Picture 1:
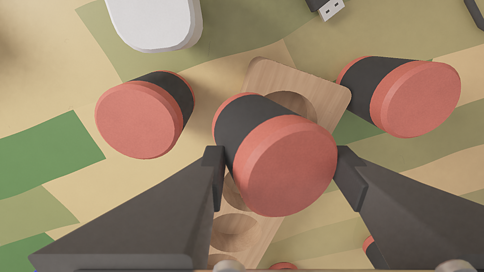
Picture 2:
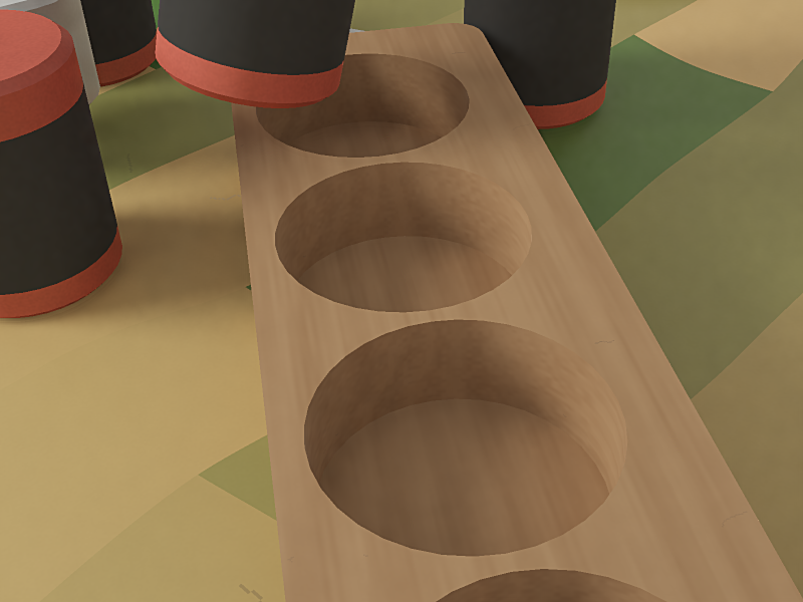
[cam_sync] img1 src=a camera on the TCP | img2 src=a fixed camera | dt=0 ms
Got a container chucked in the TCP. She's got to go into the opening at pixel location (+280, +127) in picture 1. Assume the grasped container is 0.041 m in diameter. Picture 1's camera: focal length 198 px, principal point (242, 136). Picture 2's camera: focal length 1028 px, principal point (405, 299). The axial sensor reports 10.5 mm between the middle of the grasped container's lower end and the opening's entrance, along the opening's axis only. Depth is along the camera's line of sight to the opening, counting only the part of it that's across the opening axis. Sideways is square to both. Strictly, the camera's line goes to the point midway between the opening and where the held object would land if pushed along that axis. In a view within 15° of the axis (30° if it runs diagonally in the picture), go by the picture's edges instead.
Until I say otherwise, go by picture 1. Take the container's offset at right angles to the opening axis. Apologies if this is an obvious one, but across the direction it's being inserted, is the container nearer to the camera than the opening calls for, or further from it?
nearer
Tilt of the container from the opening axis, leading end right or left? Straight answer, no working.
Left
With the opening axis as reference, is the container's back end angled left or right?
Right
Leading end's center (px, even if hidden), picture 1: (244, 125)
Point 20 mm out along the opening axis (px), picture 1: (288, 141)
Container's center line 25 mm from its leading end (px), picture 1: (261, 142)
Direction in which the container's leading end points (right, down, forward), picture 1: [-0.32, -0.39, 0.86]
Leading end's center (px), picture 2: (247, 74)
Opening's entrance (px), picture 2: (362, 101)
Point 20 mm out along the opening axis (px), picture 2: (358, 21)
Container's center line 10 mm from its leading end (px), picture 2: (253, 31)
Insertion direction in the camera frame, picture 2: [0.02, 0.77, 0.63]
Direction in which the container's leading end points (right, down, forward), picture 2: [-0.21, 0.84, 0.50]
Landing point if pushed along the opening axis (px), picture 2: (253, 116)
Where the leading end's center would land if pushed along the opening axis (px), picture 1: (243, 119)
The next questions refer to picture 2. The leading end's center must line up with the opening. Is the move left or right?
Right
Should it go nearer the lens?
No
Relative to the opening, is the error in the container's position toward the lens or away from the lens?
Toward the lens
